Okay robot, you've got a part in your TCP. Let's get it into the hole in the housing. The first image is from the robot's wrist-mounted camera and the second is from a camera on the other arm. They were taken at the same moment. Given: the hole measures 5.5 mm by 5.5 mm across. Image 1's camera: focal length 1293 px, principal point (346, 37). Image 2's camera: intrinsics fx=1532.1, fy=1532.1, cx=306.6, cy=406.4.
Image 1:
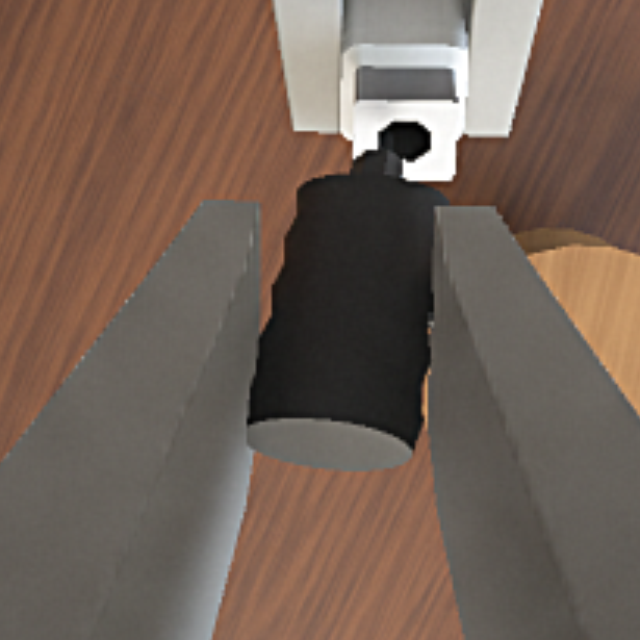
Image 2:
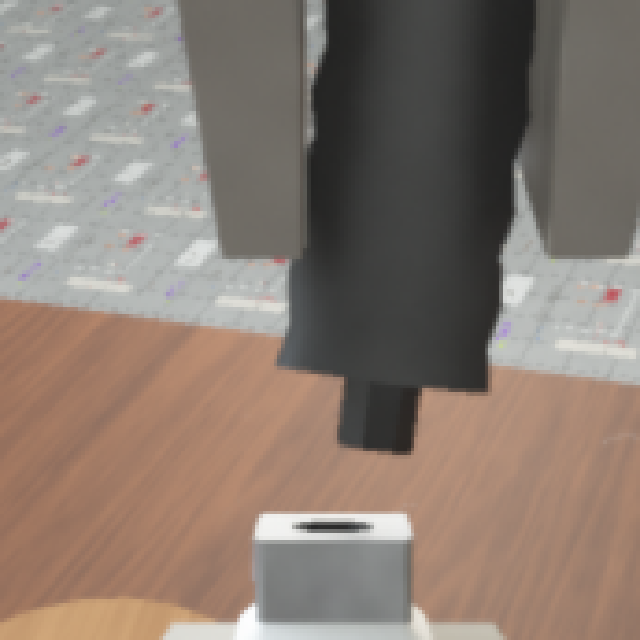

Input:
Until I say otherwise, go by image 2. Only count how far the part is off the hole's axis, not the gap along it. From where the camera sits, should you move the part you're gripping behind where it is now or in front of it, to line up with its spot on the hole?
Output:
Behind
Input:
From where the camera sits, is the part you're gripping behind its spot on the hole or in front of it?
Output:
In front
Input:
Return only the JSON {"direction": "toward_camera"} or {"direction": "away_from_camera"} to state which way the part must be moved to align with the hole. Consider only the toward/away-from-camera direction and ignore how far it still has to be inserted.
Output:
{"direction": "away_from_camera"}
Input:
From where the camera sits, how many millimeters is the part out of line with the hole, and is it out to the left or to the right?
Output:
2.9 mm, to the right
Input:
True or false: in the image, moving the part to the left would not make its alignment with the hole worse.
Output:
True
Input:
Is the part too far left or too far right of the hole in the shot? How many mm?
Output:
Right, 2.9 mm
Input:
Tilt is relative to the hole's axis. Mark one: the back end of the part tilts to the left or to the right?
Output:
right
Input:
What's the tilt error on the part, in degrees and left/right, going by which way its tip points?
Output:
8° left
